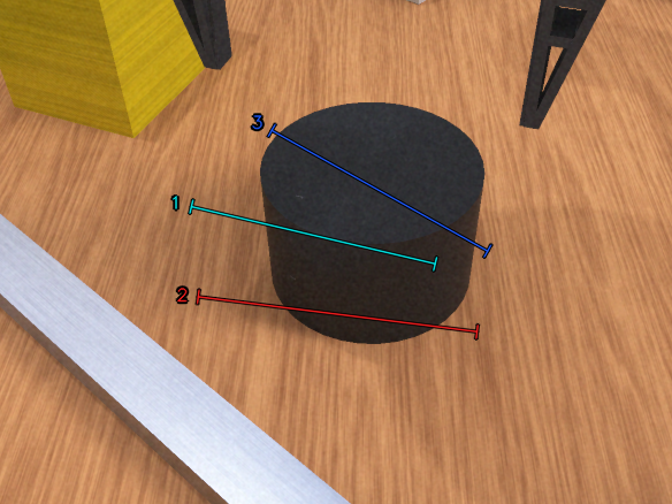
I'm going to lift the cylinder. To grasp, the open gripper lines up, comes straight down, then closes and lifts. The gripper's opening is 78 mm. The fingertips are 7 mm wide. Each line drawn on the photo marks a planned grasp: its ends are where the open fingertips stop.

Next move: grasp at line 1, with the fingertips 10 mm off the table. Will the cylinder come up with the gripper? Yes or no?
No
